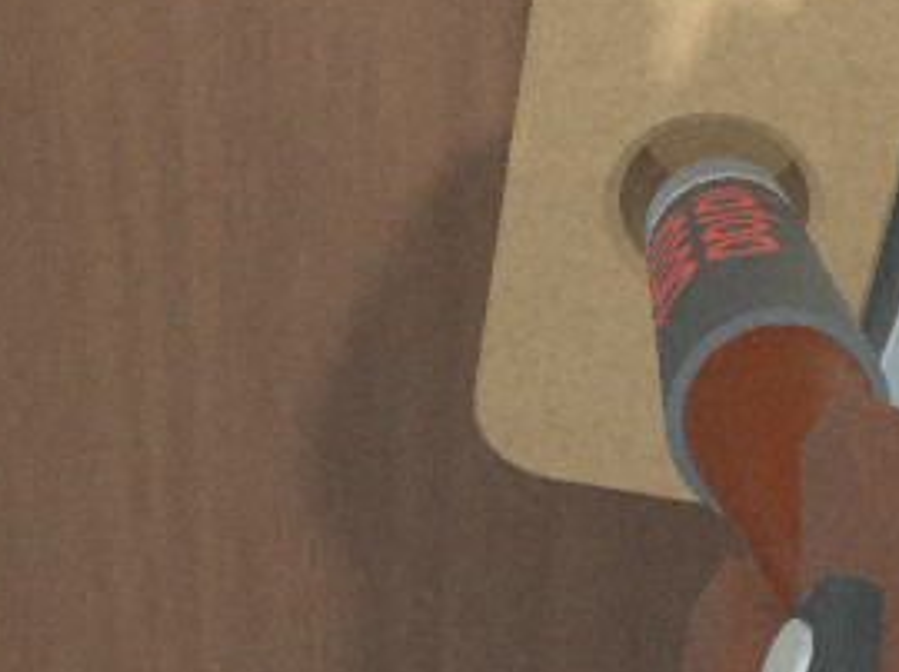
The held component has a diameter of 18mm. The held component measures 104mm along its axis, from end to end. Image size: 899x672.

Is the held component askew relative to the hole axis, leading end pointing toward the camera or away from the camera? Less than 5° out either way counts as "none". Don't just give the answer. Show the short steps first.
If it were straight, the held component would be seen about 30° from end-on
It's seen about 14° from end-on
Its back end leans 30 - 14 = 16° toward the camera, so its leading end points away from the camera
Answer: away

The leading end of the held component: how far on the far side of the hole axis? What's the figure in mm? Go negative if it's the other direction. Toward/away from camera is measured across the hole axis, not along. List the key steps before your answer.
Leading end at (720,230), hole at (713,213)
Gap along the axis ≈ 12.2 mm
Pushed straight in, it lands at (724,182)
Its miss has a component of 32.0 px toward the camera
Scale that way ≈ 6.9 px/mm
Offset = 32.0 / 6.9 = 4.6 mm
Answer: -4.6

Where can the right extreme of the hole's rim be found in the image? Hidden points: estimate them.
(809,223)

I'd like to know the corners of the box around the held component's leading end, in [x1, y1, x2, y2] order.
[653, 164, 786, 295]

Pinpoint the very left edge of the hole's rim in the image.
(617,203)

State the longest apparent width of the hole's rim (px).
192

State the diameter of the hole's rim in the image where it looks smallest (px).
167

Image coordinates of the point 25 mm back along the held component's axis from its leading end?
(737,287)

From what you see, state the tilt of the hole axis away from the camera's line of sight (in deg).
29
